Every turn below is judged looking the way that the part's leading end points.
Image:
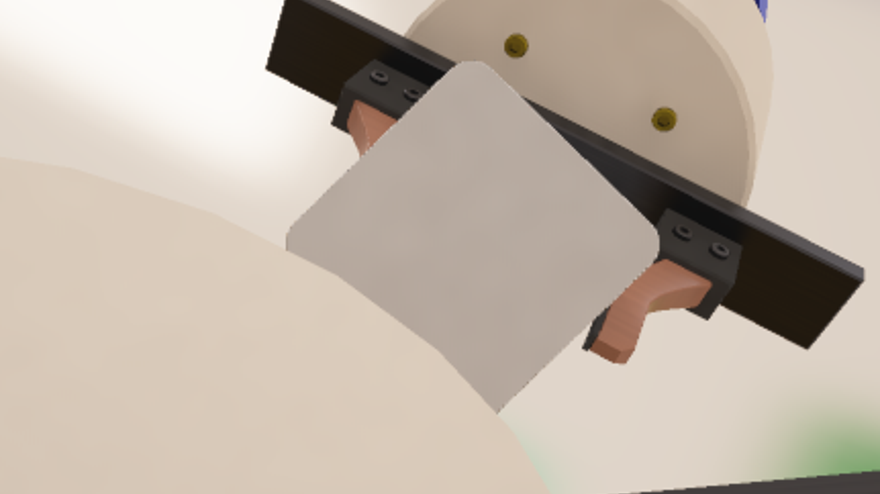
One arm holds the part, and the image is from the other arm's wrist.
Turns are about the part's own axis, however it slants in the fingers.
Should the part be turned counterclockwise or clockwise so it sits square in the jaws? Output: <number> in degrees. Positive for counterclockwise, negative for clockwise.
-17
